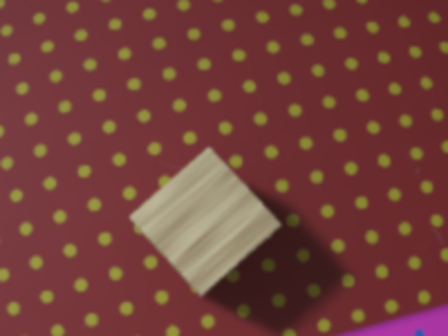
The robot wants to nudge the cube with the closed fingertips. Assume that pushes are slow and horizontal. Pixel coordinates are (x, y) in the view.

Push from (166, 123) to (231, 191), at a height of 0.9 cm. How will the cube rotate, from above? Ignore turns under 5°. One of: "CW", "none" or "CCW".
CW
